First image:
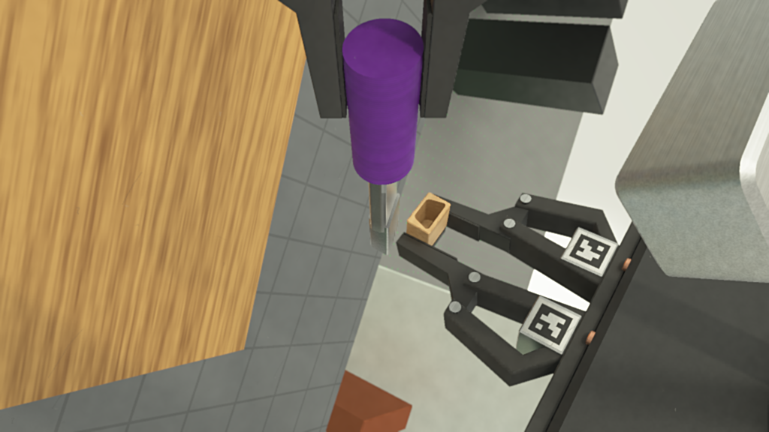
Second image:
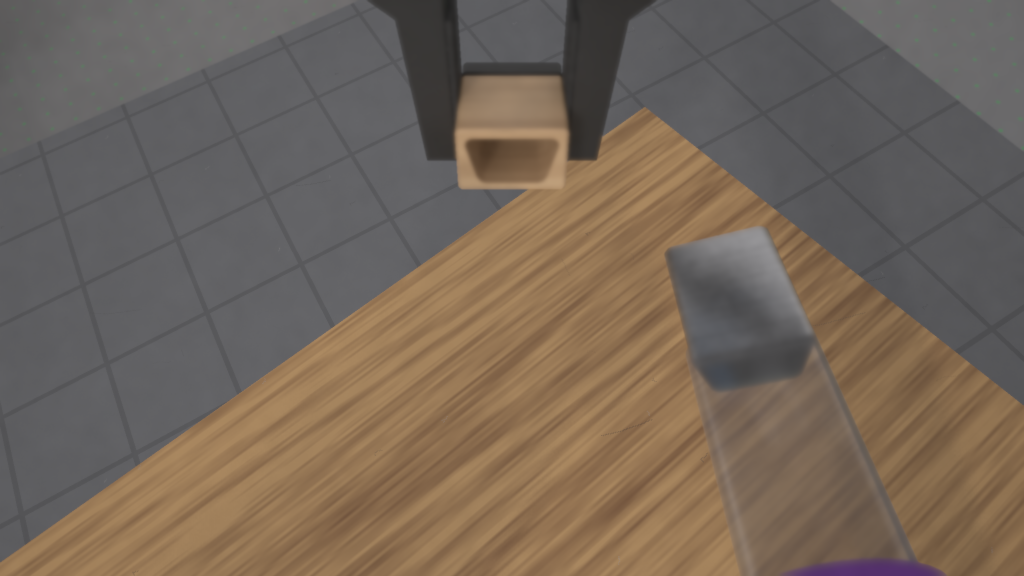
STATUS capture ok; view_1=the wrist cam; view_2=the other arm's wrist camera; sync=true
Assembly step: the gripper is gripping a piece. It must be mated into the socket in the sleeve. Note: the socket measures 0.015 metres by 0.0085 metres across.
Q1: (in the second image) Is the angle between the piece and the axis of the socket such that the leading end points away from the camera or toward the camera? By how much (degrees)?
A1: away, 0.5 degrees
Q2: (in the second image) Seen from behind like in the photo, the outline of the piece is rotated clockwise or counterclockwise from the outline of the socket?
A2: counterclockwise
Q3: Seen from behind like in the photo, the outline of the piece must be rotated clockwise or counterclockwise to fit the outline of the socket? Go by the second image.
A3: clockwise
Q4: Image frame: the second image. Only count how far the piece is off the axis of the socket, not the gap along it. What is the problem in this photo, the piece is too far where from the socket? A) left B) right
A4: B
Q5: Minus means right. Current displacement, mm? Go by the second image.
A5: -27.8 mm
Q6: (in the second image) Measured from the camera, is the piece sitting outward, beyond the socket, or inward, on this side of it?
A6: Outward
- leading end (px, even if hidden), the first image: [383, 236]
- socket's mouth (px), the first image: [428, 212]
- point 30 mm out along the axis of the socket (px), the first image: [434, 170]
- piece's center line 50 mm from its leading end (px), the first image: [383, 154]
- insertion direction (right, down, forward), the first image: [0.01, 0.51, 0.86]
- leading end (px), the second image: [716, 255]
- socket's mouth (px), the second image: [511, 161]
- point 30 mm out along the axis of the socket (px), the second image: [511, 289]
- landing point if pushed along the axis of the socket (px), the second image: [690, 176]
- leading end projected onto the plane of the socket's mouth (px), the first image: [384, 260]
